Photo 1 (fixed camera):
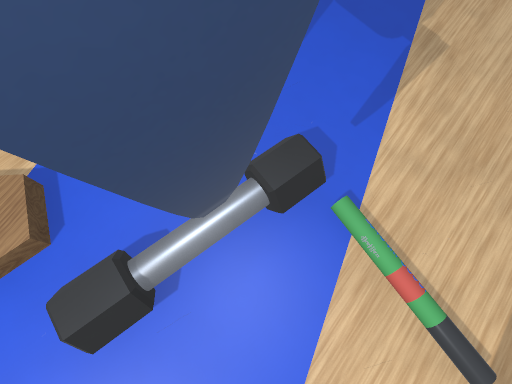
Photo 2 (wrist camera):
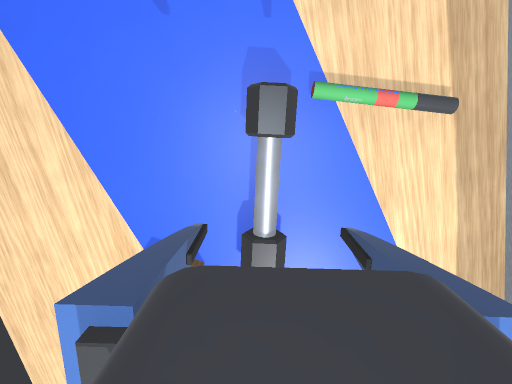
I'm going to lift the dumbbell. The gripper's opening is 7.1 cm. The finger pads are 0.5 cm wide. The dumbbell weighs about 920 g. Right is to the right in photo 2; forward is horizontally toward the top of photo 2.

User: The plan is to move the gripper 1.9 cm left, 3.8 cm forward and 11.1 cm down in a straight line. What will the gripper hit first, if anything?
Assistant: Nothing
